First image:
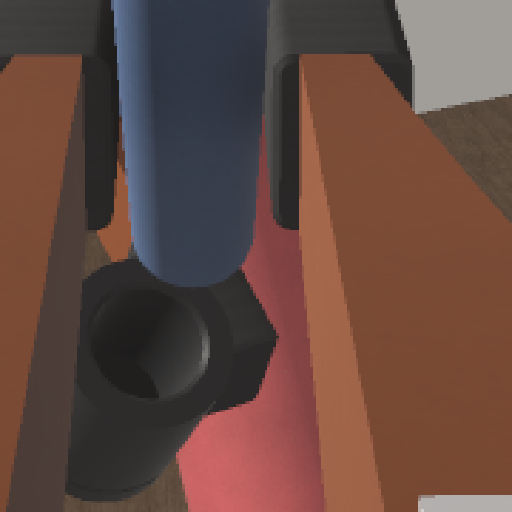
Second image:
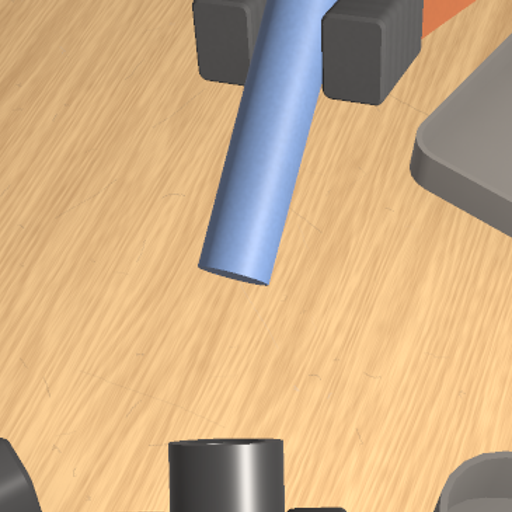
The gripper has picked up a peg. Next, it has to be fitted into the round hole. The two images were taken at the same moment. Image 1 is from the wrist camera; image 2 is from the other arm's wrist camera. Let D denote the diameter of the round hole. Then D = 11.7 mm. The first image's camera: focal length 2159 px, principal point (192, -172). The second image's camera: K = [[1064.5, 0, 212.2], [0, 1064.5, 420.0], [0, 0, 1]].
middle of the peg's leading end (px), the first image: (192, 227)
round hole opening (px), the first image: (148, 340)
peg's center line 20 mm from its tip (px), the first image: (192, 146)
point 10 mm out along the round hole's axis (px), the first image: (172, 301)
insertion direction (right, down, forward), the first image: [-0.26, 0.56, 0.78]
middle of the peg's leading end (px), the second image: (233, 276)
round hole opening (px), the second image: (225, 441)
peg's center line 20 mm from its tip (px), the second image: (266, 148)
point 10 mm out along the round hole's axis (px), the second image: (224, 377)
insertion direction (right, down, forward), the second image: [0.02, 1.00, 0.04]
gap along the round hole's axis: 0.0255 m
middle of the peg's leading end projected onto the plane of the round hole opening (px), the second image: (236, 441)
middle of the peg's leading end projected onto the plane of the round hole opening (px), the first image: (128, 334)
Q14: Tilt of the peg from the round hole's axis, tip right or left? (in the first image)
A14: right
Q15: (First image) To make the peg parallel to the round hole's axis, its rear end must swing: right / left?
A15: right
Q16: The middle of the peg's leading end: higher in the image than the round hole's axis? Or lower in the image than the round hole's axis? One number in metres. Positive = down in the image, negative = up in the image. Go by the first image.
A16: -0.0005
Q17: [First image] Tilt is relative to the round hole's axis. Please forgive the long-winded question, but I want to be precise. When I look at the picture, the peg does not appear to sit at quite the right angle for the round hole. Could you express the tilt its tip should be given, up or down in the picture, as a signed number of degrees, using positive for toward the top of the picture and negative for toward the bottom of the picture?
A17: -6°
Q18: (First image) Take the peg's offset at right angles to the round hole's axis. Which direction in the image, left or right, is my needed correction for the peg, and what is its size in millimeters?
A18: Right, 2.1 mm
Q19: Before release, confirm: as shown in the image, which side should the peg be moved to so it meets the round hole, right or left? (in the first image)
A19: Right
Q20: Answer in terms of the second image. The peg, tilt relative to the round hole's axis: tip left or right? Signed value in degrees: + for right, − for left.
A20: -16
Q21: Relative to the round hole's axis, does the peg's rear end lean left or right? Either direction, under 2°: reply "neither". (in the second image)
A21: right
